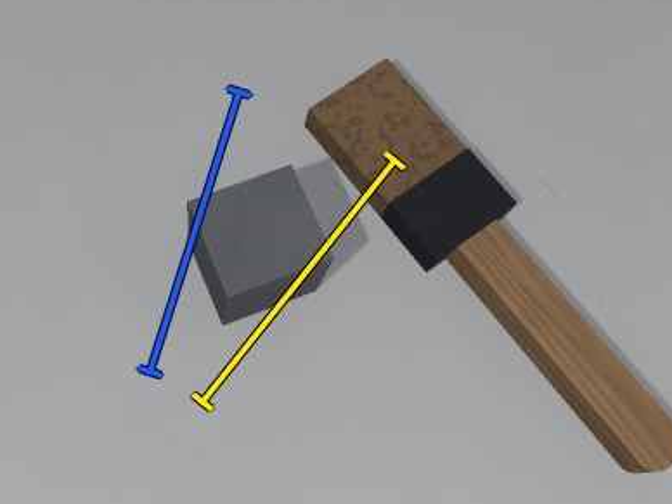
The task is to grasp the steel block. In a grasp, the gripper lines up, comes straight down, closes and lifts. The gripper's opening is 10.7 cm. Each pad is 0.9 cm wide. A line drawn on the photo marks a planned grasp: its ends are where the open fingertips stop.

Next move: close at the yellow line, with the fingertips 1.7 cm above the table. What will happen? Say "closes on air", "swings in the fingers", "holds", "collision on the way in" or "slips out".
slips out
